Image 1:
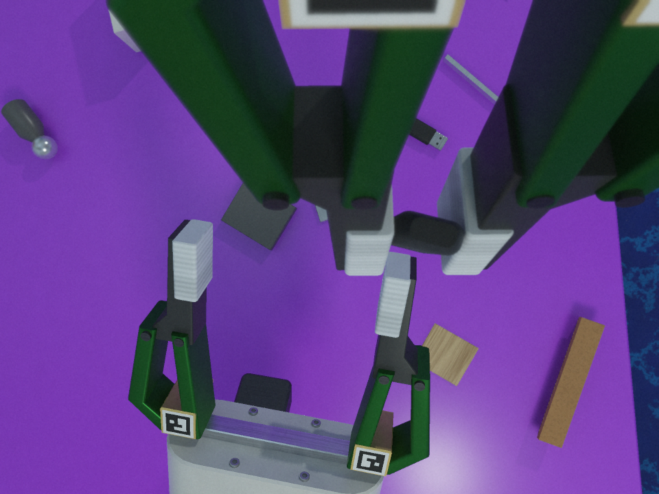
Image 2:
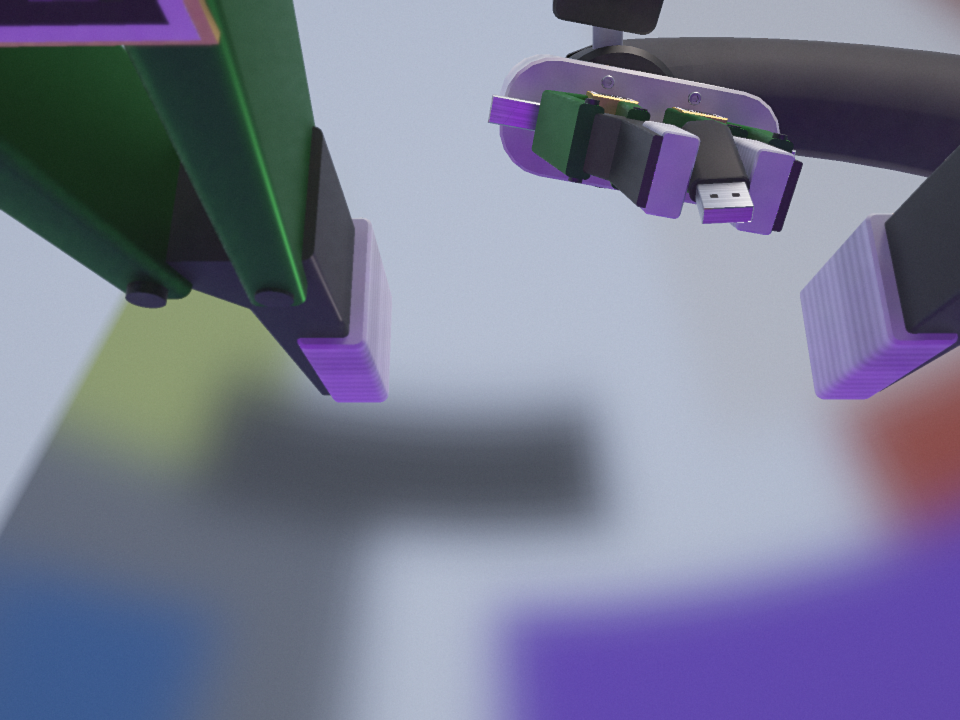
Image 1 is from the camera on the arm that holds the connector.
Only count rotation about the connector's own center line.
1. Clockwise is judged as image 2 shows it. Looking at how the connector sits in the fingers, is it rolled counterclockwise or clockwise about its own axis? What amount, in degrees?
15° counterclockwise

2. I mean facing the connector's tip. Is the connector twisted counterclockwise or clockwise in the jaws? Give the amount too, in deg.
15° counterclockwise

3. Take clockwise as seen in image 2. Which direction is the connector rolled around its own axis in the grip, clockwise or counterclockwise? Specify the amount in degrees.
15° counterclockwise
